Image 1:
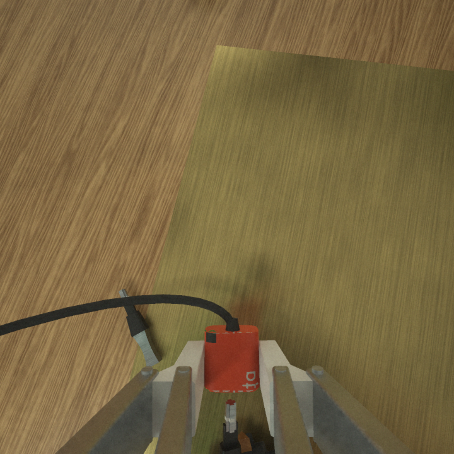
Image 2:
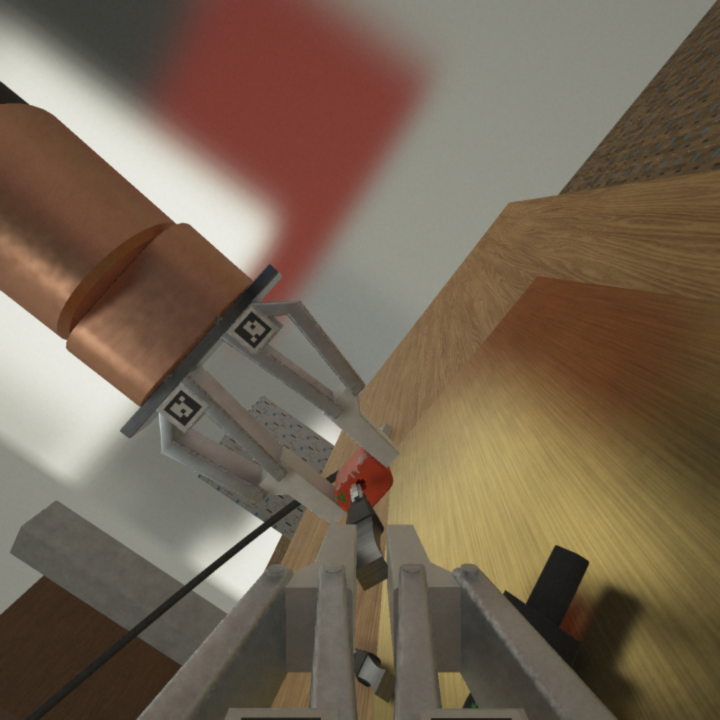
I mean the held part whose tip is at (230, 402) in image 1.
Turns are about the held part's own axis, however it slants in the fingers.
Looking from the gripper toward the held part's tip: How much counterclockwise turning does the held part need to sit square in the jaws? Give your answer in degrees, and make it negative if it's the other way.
-27
